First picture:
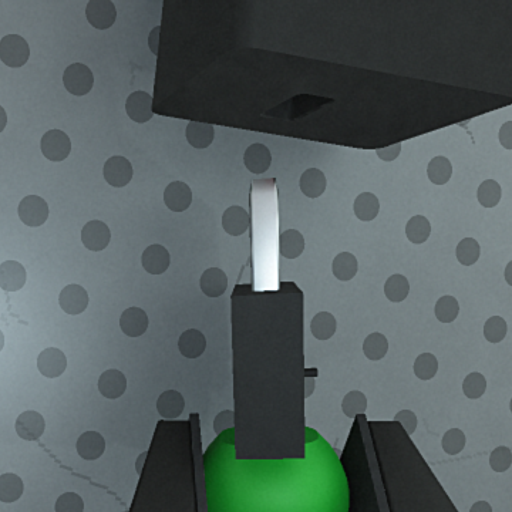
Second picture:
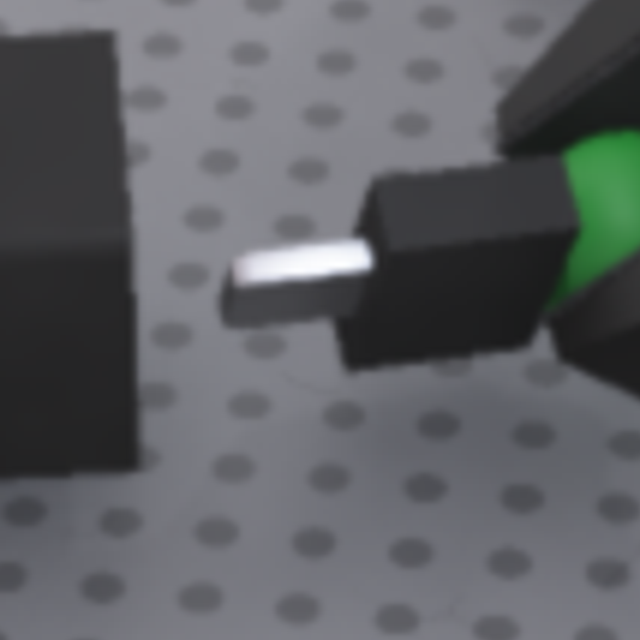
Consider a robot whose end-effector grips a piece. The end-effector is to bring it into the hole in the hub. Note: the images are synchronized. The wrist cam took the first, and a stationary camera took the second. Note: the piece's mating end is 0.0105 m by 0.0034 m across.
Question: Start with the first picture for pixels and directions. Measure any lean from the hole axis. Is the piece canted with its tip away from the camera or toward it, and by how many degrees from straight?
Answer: Tip toward the camera, 8°

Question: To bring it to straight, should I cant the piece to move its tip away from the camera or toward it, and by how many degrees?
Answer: Tip away from the camera, 8°

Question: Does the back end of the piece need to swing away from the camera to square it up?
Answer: No

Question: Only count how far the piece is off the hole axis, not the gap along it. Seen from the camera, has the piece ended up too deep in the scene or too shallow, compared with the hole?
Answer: Too shallow

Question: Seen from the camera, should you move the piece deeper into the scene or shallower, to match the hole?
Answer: Deeper

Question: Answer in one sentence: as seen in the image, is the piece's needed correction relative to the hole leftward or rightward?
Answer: Its needed correction is rightward.

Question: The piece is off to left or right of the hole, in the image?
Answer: Left

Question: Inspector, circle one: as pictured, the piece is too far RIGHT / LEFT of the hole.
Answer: Left

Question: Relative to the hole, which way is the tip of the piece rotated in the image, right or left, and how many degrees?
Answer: Left, 8 degrees

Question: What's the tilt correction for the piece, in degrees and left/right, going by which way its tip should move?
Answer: 8° right

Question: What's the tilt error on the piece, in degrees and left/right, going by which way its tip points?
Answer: 8° left
